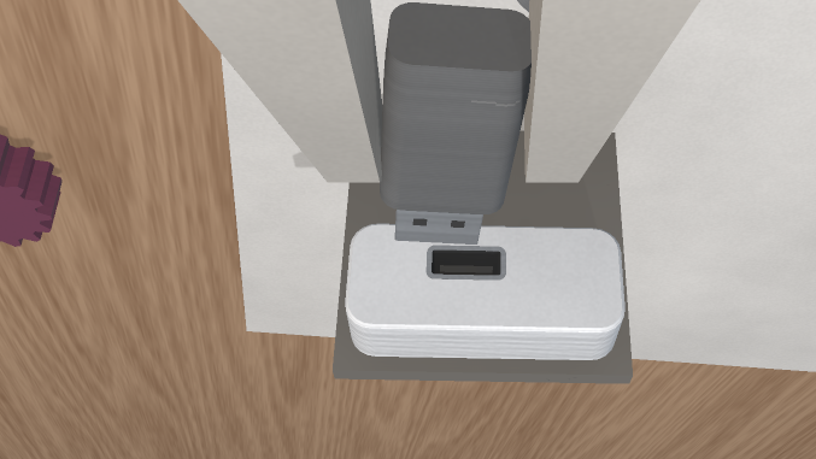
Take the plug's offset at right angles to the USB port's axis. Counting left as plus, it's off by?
4.8 mm
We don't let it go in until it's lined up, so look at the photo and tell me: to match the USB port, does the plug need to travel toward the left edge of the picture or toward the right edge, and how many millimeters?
Toward the right edge, 4.8 mm
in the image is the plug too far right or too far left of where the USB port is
too far left
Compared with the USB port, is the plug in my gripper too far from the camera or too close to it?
It's too close to the camera.
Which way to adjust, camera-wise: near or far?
Far.
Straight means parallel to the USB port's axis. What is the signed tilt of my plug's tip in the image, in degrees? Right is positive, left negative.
-4.4°
